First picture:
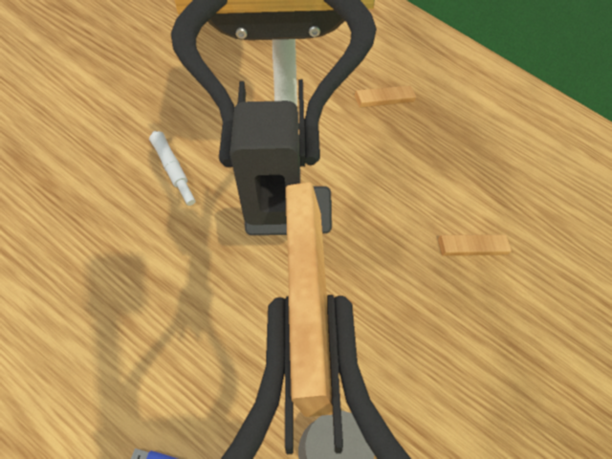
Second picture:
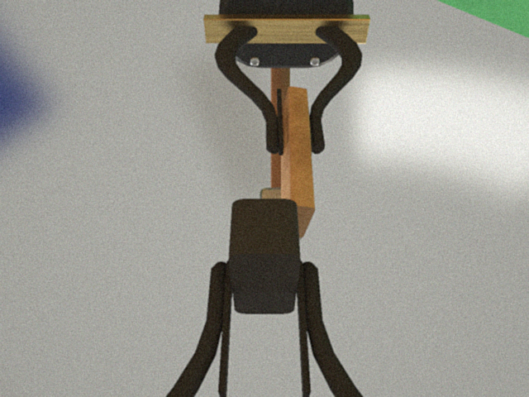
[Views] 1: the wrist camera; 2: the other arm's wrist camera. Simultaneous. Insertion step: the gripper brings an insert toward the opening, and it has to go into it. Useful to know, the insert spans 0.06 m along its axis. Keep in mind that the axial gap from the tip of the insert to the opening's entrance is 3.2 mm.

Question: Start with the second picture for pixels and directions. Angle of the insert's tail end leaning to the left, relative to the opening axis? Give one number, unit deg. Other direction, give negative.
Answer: -1
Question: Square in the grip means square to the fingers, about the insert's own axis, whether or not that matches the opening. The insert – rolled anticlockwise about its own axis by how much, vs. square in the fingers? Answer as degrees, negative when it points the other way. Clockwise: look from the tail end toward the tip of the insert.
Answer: 10
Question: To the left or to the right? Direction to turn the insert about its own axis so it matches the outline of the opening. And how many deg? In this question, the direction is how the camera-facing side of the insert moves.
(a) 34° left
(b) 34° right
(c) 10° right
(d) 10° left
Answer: d
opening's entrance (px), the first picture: (271, 194)
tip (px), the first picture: (303, 201)
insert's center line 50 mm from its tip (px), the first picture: (312, 365)
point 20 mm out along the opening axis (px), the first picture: (270, 249)
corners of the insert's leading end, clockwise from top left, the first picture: (284, 186), (311, 181), (321, 215), (296, 219)
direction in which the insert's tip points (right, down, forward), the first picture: [-0.04, -0.82, 0.57]
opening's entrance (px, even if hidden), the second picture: (266, 230)
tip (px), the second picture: (297, 222)
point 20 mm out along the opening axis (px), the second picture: (266, 182)
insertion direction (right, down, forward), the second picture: [0.00, 0.77, -0.63]
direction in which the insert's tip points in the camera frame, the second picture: [-0.02, 0.77, -0.63]
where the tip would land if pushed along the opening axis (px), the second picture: (297, 230)
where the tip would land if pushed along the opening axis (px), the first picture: (303, 193)
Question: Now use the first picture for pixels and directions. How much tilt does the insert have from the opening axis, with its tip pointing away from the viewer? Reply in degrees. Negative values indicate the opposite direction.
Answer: 0
